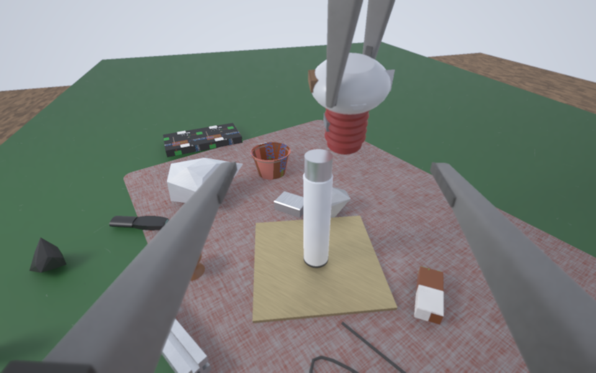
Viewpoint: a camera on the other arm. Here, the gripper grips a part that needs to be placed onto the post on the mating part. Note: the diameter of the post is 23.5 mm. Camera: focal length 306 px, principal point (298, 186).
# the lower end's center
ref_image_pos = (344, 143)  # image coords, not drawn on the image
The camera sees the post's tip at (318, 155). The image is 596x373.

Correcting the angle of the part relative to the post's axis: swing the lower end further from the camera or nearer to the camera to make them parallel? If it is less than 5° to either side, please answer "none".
nearer
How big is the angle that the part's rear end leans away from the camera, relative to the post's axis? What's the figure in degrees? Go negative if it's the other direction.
-12
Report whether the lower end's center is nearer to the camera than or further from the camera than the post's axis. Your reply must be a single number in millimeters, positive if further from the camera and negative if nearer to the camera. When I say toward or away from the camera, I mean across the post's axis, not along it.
+17
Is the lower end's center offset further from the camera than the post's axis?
yes
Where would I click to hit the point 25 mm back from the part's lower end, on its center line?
(346, 118)
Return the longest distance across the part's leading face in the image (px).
35 px
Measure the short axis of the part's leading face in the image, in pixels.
22 px
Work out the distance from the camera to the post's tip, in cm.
25.5 cm
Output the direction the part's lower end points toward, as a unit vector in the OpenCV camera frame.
[0.04, 0.69, 0.72]
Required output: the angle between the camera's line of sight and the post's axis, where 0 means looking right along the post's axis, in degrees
61°
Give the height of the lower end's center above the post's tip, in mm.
4 mm
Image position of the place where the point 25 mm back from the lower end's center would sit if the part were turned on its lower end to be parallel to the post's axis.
(346, 115)
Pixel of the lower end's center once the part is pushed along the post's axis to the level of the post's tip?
(343, 147)
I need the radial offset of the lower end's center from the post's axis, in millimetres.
27 mm
